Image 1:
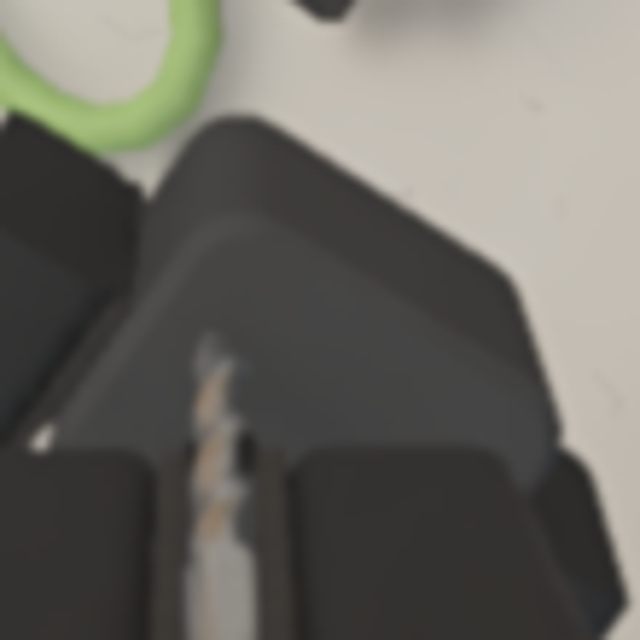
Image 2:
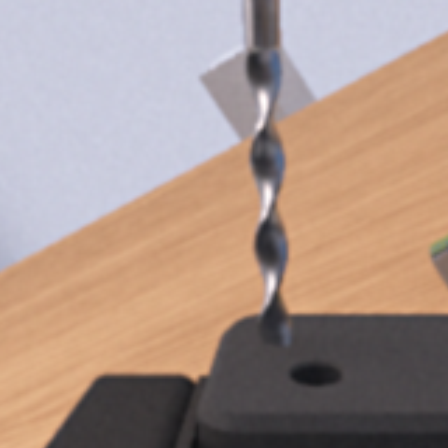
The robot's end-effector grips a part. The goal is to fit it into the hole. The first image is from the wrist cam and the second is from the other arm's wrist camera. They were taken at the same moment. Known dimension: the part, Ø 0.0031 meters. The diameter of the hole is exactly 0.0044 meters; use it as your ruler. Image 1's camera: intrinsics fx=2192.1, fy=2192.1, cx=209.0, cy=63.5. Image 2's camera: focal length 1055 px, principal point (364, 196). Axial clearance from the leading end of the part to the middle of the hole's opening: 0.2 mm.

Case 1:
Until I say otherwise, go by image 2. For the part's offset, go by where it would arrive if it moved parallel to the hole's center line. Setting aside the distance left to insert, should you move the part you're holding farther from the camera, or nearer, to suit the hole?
Nearer
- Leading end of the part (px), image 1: (221, 351)
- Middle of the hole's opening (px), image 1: (223, 458)
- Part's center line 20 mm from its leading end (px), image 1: (222, 507)
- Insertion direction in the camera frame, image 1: [0.00, -0.30, 0.95]
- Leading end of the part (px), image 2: (274, 342)
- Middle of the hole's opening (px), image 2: (317, 372)
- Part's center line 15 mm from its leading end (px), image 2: (268, 179)
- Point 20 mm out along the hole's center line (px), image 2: (314, 140)
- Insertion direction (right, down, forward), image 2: [0.00, 0.96, 0.27]
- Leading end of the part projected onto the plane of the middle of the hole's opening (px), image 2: (274, 344)
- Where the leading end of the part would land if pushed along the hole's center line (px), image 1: (221, 349)
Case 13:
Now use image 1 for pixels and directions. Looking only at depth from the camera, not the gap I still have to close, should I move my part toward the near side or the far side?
Toward the far side.
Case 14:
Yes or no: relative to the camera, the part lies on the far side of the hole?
No
